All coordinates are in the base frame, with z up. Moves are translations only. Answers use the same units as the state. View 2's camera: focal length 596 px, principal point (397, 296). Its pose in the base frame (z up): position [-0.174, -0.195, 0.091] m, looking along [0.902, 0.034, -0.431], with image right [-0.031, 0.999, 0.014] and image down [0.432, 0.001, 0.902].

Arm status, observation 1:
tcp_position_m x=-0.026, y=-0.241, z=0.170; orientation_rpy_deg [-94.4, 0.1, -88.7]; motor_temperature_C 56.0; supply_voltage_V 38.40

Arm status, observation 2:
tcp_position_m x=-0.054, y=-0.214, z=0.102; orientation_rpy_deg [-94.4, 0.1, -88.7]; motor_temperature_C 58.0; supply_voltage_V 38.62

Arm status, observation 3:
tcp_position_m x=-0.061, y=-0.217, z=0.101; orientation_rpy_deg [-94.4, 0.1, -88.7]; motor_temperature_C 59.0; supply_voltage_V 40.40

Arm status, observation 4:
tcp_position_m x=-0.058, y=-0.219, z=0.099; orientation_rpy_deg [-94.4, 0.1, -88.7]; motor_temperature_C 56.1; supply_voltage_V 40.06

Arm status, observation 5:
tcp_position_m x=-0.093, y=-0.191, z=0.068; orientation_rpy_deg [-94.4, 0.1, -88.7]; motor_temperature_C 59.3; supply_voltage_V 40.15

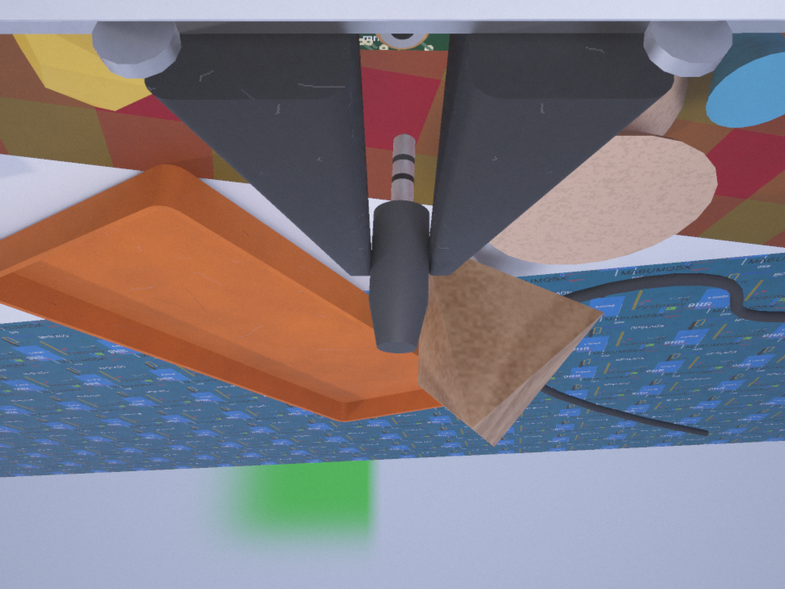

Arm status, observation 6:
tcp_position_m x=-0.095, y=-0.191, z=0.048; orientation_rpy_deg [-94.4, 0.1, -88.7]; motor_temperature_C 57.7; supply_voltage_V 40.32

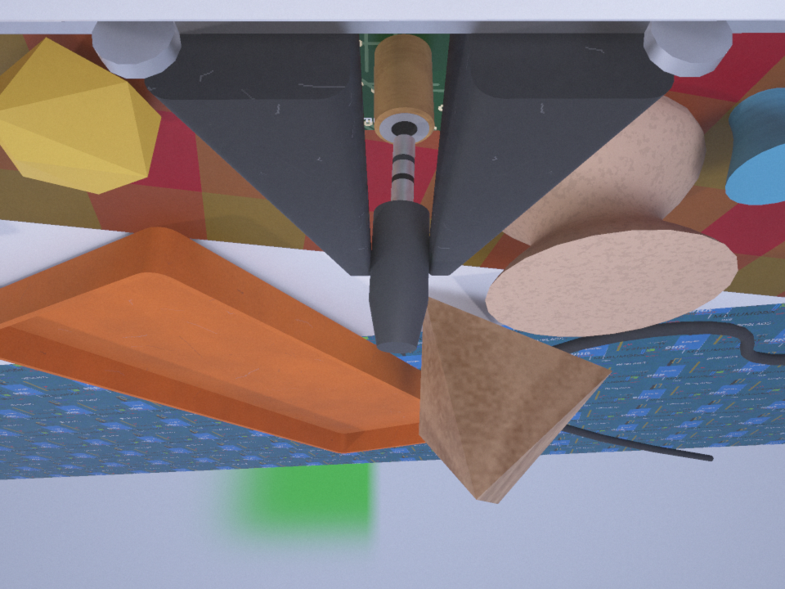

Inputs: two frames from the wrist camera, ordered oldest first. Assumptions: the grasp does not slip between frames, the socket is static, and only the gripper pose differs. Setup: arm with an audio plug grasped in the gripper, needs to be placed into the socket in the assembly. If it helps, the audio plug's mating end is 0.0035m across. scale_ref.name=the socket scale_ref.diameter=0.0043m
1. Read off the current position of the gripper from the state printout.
x=-0.095, y=-0.191, z=0.048

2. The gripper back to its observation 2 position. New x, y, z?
x=-0.054, y=-0.214, z=0.102

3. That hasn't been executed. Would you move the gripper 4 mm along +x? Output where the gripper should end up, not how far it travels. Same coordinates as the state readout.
x=-0.091, y=-0.191, z=0.048
